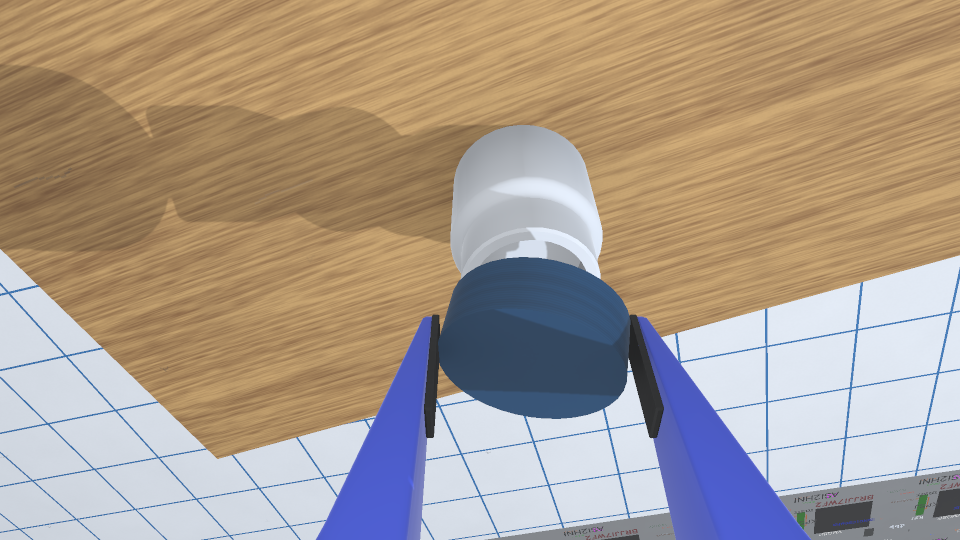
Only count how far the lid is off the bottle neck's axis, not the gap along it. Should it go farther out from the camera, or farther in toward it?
Farther out from the camera, 7.5 mm.

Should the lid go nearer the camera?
No

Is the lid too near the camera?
Yes

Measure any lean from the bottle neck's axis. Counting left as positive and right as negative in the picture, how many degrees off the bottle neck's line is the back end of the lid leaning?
13°

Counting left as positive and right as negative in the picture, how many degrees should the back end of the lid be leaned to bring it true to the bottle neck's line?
-13°

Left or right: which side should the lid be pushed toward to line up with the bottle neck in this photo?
left

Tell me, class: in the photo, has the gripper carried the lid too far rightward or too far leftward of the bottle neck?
It has carried it too far rightward.

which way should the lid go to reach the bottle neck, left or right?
left

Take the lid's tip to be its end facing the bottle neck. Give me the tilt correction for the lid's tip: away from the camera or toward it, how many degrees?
Away from the camera, 10°

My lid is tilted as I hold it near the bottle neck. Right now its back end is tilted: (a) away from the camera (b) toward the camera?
a

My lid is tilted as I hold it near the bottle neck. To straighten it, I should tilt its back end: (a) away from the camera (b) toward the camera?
b
